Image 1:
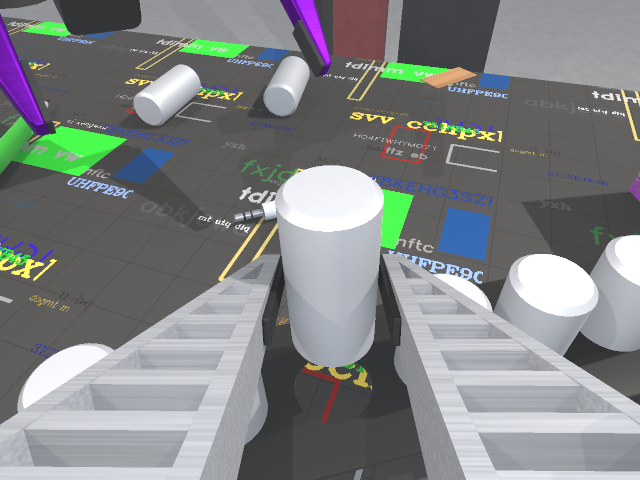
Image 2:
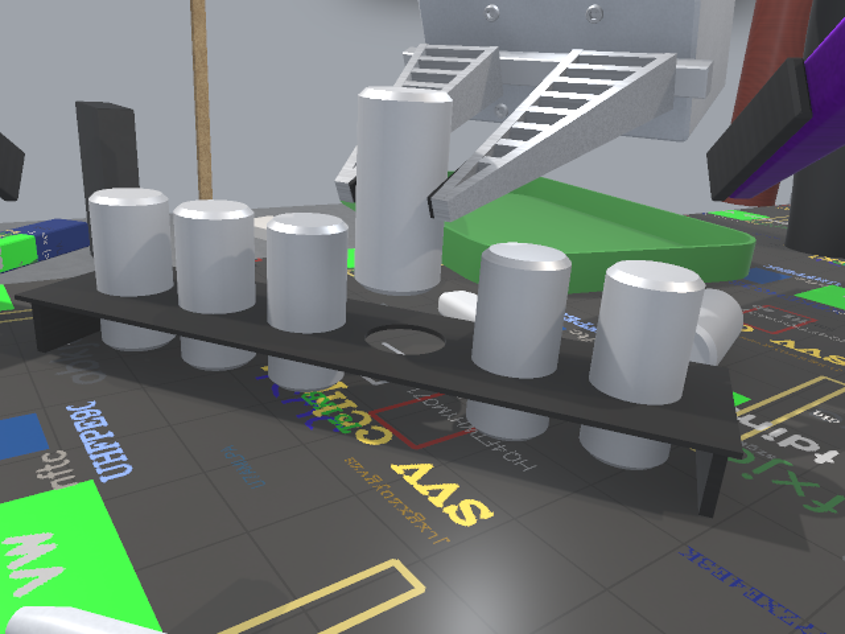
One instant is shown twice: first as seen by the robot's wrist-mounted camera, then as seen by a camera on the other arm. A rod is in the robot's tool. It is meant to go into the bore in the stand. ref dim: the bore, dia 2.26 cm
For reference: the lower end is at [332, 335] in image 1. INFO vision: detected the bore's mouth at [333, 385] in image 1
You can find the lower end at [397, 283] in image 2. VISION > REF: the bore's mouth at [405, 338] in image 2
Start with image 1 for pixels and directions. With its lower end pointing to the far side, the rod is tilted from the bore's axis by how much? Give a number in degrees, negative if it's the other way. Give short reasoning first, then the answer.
If it were straight, the rod would be seen about 35° from end-on
It's seen about 37° from end-on
Its top leans 37 - 35 = 2° to the far side, so its lower end points to the near side
=> -2
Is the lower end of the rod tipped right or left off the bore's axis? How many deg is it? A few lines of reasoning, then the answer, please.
Lower end at [332, 335]
30 mm back along its center line: [330, 254]
If it were straight, that would be at [332, 258]
The difference has a component of 2.1 px left
At about 4.38 px/mm, that's 2.1 / 4.38 = 0.5 mm
Its top leans asin(0.5 / 30) = 1° that way, so its lower end points right
=> 1° right
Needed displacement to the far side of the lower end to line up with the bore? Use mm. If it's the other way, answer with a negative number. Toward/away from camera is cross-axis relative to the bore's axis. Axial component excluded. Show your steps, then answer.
Image 1: lower end at [332, 335], bore at [333, 385]
Image 2: lower end at [397, 283], bore at [405, 338]
Let g be the gap along the axis, d the offset away from image 1's camera, and s the offset to the right in image 1
s ≈ -0.1 mm
In image 1 it looks 13.0 mm out along the axis: 0.48 g + 0.88 d = 13.0
In image 2 it looks 14.2 mm out along the axis: 0.93 g - 0.3 d + 0.21 s = 14.2
Solving: g = 17.1 mm, d = 5.5 mm
=> -5.5
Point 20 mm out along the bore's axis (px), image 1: [333, 346]
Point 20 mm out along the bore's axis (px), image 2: [409, 268]
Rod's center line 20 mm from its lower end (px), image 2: [400, 207]
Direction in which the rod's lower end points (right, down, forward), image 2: [-0.06, 0.93, 0.37]
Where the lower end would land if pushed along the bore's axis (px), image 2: [393, 344]
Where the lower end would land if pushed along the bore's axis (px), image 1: [332, 368]
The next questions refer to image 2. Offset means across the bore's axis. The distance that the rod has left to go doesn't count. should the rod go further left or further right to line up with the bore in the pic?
further right
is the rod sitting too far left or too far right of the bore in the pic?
too far left
